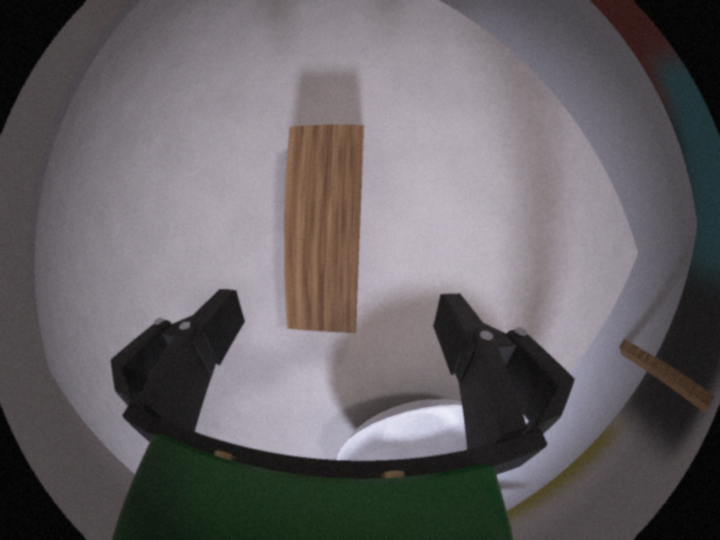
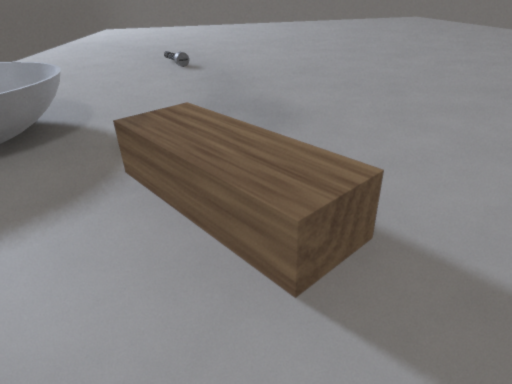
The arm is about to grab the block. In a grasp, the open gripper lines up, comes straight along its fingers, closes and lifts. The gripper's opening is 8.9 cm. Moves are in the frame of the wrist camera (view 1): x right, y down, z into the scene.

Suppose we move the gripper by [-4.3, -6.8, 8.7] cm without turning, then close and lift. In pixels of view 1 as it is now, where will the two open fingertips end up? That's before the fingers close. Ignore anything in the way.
[247, 210] and [349, 207]

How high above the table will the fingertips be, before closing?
1.9 cm

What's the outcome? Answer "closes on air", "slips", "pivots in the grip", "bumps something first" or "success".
bumps something first

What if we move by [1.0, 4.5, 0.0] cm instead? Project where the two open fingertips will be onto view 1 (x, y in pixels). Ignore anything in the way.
[267, 395] and [447, 397]

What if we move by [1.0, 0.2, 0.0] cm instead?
[260, 310] and [456, 313]

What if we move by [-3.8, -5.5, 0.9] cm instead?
[195, 202] and [350, 192]

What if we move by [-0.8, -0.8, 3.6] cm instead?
[257, 285] and [404, 287]

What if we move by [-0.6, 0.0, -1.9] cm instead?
[207, 311] and [436, 319]

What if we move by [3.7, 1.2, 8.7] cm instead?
[337, 306] and [446, 306]

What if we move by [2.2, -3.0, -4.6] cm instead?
[232, 219] and [548, 230]

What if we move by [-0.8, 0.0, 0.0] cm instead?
[227, 305] and [419, 311]
